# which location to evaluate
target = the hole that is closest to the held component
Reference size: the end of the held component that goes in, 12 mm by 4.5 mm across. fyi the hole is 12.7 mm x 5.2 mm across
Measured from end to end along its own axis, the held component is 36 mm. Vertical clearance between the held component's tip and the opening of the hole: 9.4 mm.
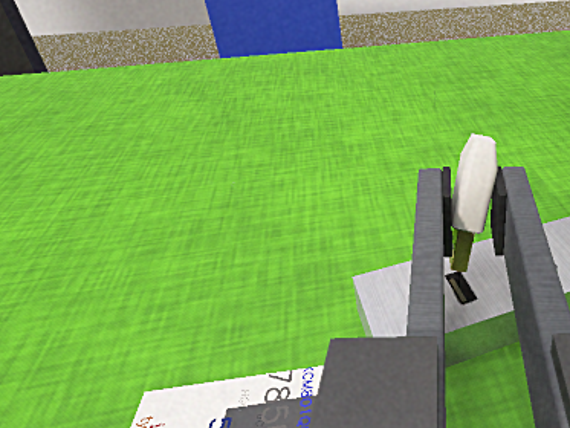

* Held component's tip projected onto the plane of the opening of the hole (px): (456, 286)

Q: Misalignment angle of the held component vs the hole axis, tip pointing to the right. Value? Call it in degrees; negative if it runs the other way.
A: -10

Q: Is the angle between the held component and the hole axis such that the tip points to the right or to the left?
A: Left

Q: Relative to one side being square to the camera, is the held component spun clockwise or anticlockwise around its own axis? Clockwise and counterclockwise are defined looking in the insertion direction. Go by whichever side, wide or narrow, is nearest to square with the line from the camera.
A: Anticlockwise

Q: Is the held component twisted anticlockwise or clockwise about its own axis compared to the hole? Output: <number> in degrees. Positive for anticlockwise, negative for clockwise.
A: -22

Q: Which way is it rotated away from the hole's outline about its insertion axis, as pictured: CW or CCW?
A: CW
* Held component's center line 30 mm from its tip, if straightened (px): (458, 171)

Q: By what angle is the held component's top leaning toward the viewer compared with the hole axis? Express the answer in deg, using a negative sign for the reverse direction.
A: -19
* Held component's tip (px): (457, 262)
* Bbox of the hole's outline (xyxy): [444, 270, 478, 305]
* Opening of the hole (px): (460, 287)

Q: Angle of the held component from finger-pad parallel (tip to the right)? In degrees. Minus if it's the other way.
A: -12
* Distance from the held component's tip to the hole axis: 1.2 mm
